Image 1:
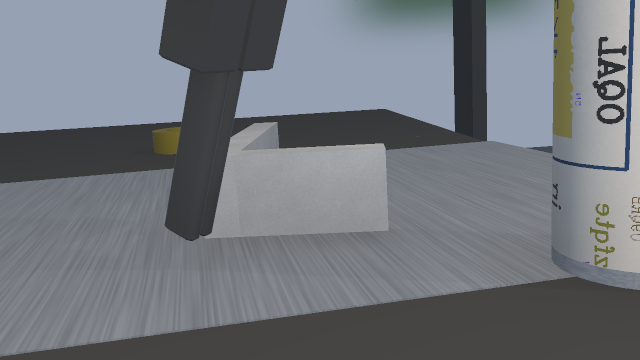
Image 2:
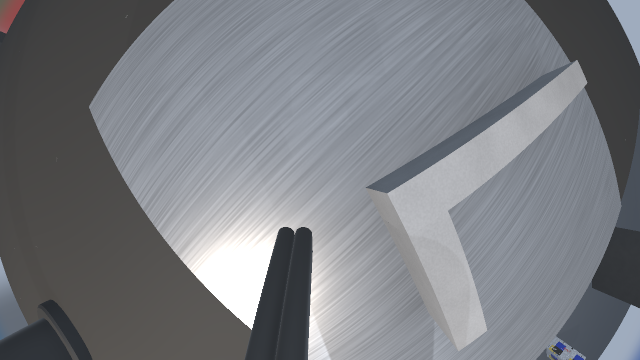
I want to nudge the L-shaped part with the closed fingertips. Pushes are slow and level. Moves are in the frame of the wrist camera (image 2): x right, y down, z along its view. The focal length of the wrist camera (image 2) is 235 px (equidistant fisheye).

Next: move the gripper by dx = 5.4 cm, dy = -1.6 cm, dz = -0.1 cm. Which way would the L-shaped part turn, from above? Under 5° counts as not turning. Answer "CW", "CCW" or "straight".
straight

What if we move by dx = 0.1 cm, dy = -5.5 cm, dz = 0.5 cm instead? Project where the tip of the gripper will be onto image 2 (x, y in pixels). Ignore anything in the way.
[300, 100]

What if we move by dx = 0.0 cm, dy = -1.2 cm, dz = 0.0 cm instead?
[295, 209]

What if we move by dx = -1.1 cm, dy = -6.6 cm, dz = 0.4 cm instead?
[272, 78]
